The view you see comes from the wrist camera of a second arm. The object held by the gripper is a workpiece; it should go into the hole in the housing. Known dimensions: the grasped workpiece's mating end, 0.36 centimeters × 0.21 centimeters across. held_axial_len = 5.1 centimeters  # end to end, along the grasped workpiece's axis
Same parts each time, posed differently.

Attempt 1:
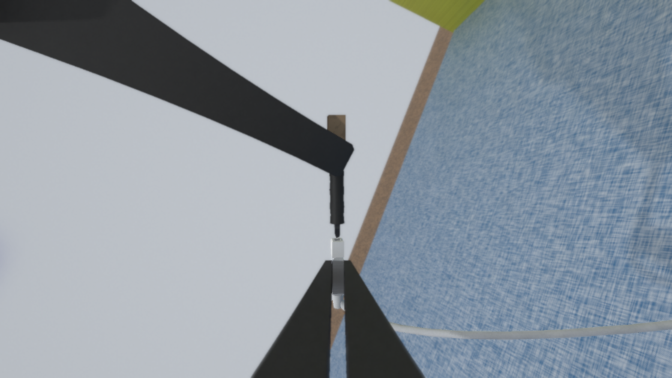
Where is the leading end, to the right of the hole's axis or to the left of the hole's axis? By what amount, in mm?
0.0 mm
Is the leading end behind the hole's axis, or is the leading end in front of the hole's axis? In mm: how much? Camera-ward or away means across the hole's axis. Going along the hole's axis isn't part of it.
0.0 mm
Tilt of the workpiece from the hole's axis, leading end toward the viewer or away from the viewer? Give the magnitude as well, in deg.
0°
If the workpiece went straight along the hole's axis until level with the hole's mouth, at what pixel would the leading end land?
(337, 239)
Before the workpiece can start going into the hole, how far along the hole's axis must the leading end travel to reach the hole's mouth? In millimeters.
1.1 mm

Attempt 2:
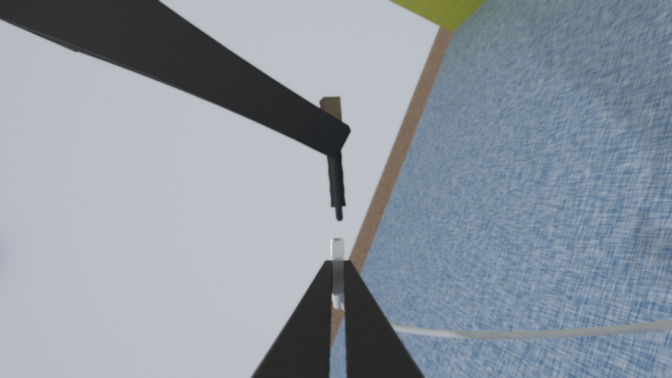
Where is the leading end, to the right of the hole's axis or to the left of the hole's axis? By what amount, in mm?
right, 1.1 mm
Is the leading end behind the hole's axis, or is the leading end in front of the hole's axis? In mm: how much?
in front, 1.8 mm
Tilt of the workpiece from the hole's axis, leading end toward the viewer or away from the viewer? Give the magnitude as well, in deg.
toward, 4°
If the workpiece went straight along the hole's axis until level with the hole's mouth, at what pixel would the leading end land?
(339, 240)
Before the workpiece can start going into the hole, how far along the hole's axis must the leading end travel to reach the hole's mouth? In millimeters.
8.4 mm

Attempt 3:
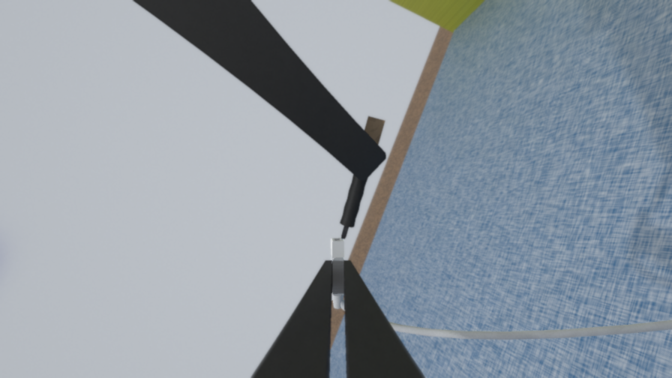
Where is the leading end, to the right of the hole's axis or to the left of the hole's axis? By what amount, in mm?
right, 2.5 mm
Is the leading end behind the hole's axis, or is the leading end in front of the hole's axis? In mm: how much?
in front, 3.2 mm
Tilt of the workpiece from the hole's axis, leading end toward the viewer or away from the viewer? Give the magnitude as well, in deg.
away, 4°
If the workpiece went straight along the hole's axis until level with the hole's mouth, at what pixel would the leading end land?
(343, 241)
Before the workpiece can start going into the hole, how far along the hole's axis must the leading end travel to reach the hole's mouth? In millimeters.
1.3 mm

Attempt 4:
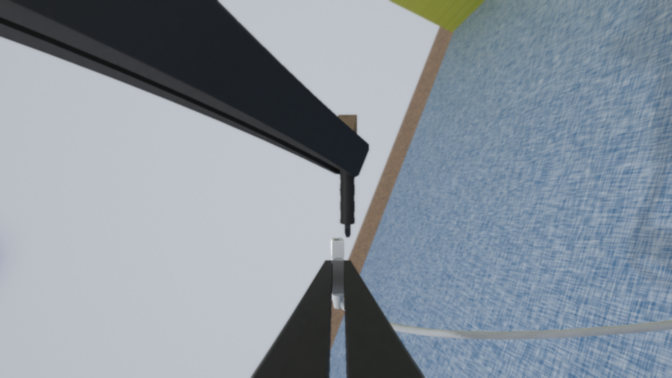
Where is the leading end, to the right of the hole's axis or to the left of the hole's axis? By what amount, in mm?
right, 4.4 mm
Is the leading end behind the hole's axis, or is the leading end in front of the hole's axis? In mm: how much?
behind, 0.2 mm
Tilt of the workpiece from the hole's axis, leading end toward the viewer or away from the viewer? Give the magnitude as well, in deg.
away, 3°
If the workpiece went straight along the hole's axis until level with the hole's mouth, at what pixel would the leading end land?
(347, 239)
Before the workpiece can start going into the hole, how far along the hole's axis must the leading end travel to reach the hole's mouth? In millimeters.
1.2 mm

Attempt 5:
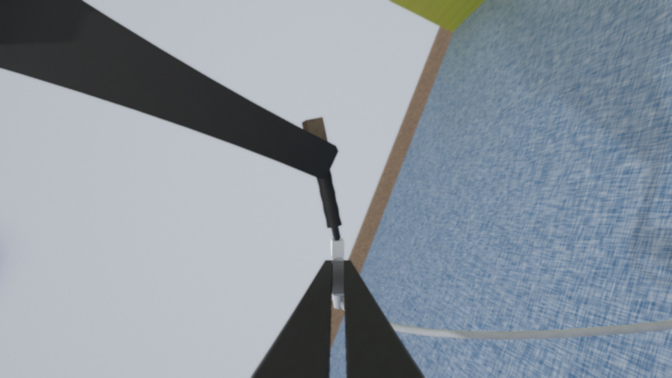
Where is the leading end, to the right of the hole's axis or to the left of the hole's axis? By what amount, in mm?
0.0 mm
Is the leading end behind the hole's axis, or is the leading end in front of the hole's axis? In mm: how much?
in front, 1.8 mm
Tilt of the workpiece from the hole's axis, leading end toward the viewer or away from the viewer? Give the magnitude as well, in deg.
toward, 1°
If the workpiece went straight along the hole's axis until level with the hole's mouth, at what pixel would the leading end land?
(337, 240)
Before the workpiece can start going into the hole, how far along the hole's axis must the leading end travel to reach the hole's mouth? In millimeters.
0.4 mm

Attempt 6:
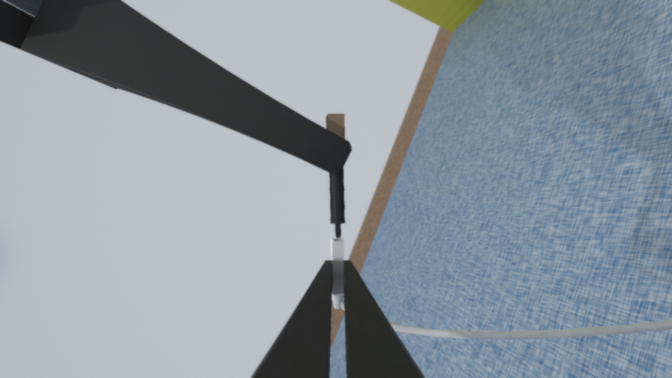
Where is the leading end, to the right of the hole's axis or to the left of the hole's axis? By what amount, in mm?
right, 0.4 mm
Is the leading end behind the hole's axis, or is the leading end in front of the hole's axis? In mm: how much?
in front, 3.3 mm
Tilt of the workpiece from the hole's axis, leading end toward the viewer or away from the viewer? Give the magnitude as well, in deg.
toward, 6°
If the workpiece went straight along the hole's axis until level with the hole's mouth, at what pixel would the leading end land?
(338, 241)
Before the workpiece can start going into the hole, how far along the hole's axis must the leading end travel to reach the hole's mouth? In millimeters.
1.6 mm

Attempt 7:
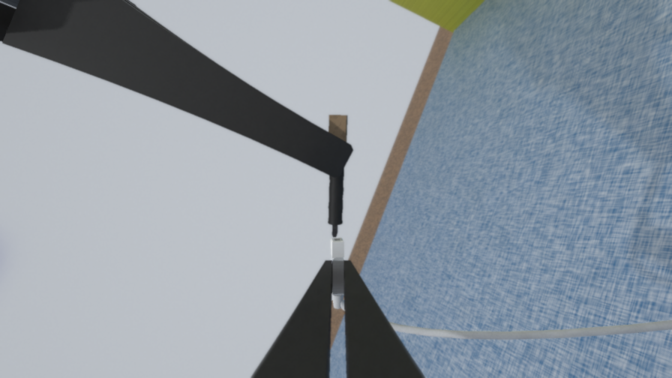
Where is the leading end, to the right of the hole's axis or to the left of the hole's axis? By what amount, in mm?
left, 1.1 mm
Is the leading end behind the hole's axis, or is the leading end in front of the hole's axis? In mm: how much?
0.0 mm
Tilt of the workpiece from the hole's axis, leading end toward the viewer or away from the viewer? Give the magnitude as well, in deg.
away, 5°
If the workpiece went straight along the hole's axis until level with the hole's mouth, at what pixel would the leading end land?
(334, 239)
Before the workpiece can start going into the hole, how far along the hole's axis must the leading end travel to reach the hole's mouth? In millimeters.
1.3 mm

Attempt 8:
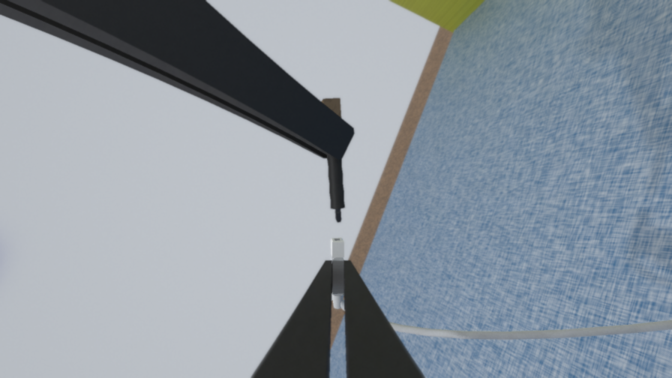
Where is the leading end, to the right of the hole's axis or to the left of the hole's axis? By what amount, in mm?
right, 0.6 mm
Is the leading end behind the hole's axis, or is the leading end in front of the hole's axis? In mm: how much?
in front, 1.0 mm
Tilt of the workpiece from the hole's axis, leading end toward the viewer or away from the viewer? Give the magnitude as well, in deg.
toward, 1°
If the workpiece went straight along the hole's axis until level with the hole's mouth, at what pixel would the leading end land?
(338, 240)
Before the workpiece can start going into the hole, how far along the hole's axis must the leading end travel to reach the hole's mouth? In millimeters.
7.7 mm
